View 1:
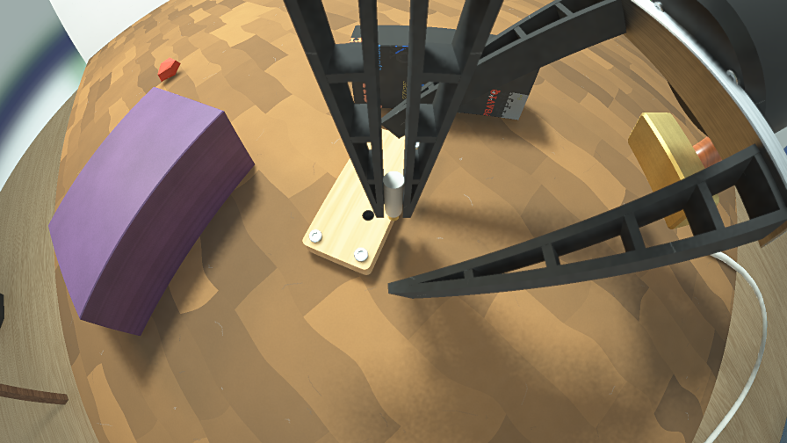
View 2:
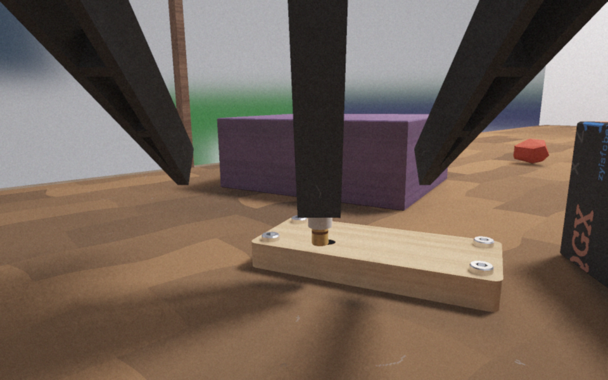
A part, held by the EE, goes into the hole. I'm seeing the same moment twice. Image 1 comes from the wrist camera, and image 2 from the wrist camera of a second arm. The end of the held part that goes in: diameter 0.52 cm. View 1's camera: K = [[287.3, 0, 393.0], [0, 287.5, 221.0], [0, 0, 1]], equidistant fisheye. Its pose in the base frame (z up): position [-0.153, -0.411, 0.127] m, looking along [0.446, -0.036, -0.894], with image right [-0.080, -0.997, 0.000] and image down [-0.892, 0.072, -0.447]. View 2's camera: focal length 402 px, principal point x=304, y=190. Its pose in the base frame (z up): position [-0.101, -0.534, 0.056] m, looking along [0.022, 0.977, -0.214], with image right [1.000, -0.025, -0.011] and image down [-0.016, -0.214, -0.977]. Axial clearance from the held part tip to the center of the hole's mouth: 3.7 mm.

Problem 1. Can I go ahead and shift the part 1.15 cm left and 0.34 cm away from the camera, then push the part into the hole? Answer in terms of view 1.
Yes. It's already straight, so go ahead.
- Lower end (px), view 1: x=393, y=216
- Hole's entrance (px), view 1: x=368, y=215
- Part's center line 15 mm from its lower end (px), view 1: x=393, y=198
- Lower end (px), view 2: x=319, y=243
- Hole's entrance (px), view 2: x=327, y=242
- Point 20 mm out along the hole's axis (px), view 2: x=327, y=184
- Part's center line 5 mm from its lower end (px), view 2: x=319, y=228
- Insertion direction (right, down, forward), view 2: [0.01, 0.98, 0.21]
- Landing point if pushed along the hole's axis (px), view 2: x=319, y=254
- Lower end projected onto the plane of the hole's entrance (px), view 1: x=393, y=219
